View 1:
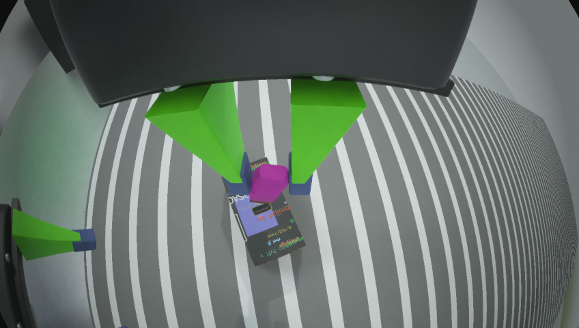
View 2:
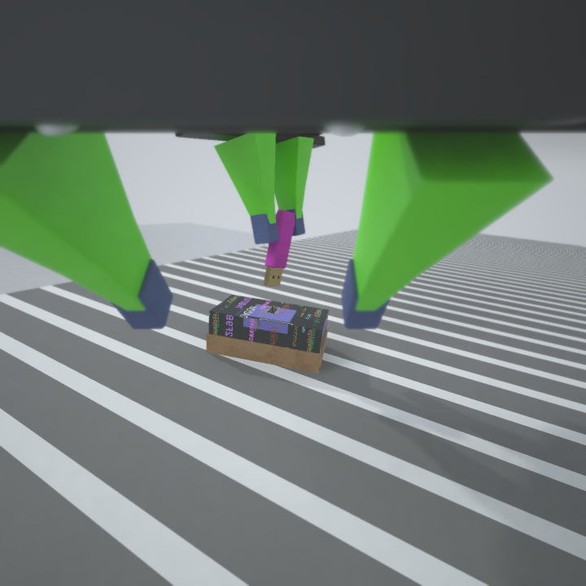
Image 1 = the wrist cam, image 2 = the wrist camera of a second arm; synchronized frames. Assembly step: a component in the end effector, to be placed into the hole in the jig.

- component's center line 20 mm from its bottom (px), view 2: [277, 254]
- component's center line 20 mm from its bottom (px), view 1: [264, 190]
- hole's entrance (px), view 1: [261, 208]
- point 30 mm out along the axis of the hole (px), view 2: [276, 265]
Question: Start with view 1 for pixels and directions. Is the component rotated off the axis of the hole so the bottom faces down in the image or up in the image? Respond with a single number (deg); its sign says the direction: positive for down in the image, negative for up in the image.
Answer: -0.8
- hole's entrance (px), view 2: [272, 310]
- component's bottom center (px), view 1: [259, 199]
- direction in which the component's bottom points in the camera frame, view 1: [-0.28, 0.36, 0.89]
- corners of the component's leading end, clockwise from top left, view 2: [263, 284], [274, 284], [280, 286], [268, 286]
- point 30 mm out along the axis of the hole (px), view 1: [259, 196]
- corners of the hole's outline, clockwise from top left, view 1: [252, 208], [268, 202], [271, 208], [254, 215]
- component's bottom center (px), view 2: [271, 285]
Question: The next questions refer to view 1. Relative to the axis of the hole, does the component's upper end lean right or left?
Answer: right
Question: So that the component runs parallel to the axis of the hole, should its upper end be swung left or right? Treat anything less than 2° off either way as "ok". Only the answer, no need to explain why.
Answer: left
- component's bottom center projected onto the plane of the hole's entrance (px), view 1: [260, 205]
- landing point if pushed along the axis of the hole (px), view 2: [269, 309]
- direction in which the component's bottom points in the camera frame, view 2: [-0.20, 0.97, 0.16]
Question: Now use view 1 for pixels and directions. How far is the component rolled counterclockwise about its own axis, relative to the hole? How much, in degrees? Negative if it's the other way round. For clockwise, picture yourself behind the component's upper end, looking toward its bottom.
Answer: -24.8
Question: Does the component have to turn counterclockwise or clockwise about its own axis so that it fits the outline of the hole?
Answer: counterclockwise
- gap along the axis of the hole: 17 mm
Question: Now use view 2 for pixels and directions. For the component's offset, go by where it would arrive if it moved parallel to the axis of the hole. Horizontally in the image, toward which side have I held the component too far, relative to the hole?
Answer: The left.
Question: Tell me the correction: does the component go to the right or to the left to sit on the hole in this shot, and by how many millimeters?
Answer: To the right, 2 millimeters
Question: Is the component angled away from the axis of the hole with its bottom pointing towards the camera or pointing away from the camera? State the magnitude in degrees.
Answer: 7.3° towards
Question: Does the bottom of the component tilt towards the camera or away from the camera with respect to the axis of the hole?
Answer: towards
